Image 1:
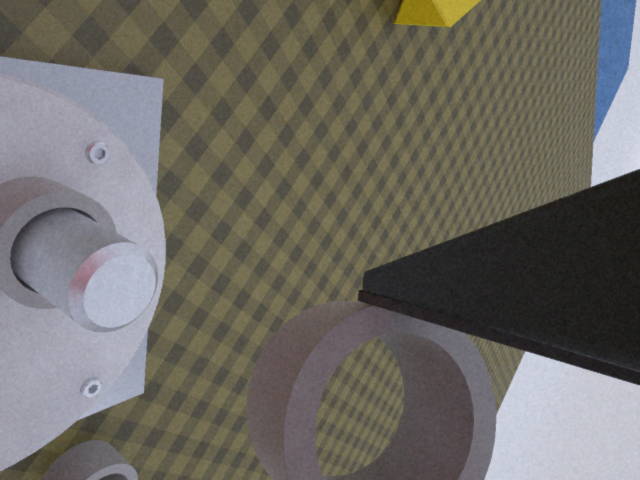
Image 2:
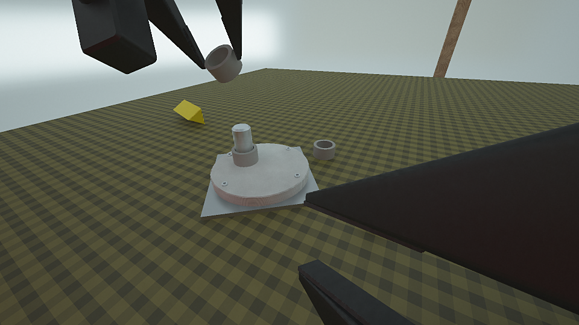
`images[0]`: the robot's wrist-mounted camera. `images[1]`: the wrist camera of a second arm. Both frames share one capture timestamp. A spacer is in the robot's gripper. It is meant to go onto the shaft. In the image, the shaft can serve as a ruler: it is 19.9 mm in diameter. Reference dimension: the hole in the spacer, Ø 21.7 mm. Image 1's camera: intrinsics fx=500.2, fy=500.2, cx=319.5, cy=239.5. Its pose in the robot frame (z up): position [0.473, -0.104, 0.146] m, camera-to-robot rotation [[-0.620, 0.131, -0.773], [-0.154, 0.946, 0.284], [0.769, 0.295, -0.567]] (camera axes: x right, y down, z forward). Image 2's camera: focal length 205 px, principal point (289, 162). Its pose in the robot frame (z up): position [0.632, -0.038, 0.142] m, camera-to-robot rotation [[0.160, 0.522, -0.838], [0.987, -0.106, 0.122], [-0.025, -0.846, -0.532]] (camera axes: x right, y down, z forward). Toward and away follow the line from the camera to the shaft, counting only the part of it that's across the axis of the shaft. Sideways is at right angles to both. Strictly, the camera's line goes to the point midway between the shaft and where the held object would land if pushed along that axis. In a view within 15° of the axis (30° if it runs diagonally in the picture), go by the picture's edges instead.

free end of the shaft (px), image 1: (121, 291)
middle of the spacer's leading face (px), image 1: (341, 399)
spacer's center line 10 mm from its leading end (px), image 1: (373, 413)
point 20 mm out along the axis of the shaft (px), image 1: (181, 330)
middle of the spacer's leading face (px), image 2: (229, 71)
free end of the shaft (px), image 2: (240, 126)
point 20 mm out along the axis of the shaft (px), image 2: (237, 107)
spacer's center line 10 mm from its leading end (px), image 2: (222, 62)
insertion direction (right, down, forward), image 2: [0.03, 0.85, 0.53]
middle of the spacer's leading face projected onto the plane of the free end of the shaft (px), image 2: (238, 125)
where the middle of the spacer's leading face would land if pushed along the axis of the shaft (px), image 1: (136, 276)

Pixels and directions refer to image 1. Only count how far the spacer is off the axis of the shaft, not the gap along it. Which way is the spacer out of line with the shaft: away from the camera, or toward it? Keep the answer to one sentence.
It is out of line away from the camera.

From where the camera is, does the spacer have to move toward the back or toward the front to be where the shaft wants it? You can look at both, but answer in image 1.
front

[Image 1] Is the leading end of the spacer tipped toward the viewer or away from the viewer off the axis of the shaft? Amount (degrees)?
38.3° away

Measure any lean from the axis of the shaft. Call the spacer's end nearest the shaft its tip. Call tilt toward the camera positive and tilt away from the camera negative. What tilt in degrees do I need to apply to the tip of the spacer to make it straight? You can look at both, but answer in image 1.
+38.3°

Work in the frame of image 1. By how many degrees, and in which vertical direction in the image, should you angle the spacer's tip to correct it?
2.0° up

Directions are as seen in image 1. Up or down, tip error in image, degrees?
Down 2.0°
